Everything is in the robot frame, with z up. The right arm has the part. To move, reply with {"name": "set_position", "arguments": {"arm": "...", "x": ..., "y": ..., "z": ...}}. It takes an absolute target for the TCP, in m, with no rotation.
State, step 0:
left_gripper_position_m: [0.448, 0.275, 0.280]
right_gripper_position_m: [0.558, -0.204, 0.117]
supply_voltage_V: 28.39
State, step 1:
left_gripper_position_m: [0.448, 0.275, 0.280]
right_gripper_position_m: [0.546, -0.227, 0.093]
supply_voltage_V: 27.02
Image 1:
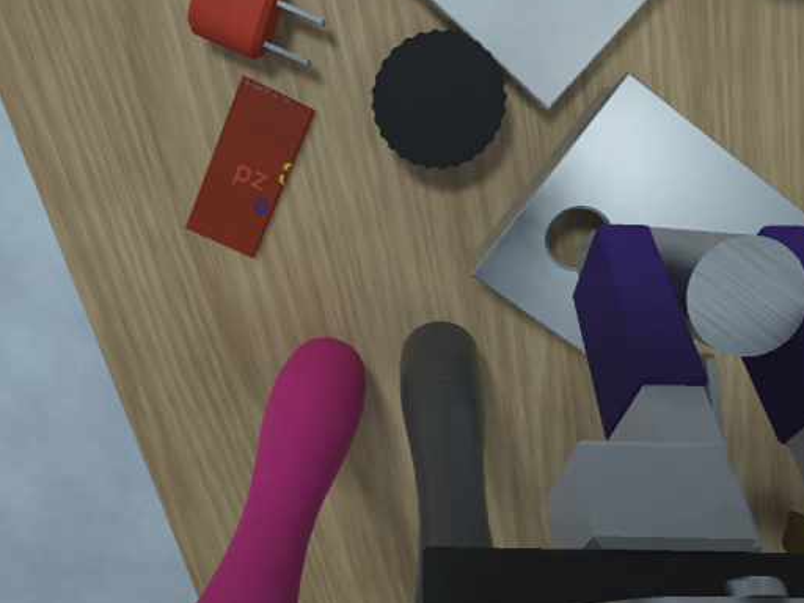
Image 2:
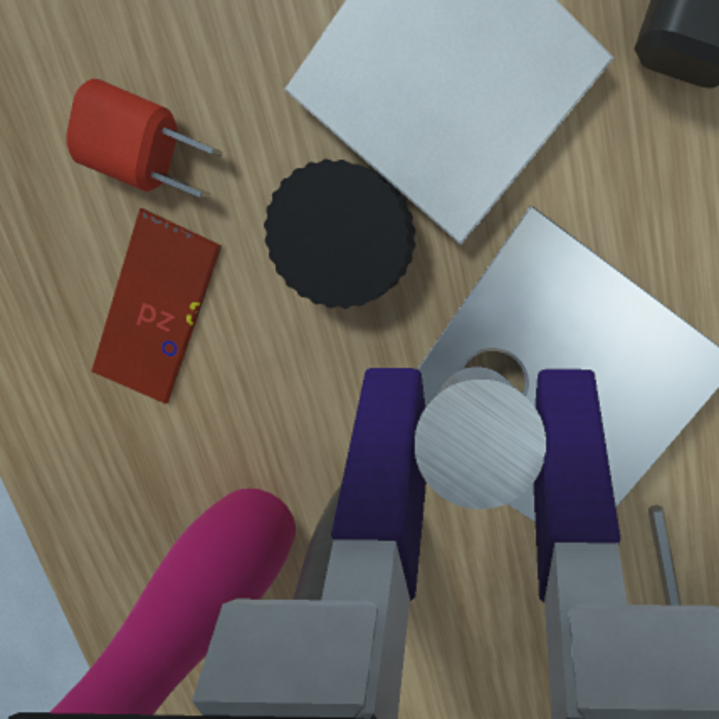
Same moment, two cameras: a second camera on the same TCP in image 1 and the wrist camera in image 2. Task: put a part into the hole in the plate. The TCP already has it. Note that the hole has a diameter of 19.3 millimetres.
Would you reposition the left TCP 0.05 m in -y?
{"name": "set_position", "arguments": {"arm": "left", "x": 0.448, "y": 0.225, "z": 0.280}}

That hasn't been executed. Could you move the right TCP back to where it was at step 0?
{"name": "set_position", "arguments": {"arm": "right", "x": 0.558, "y": -0.204, "z": 0.117}}
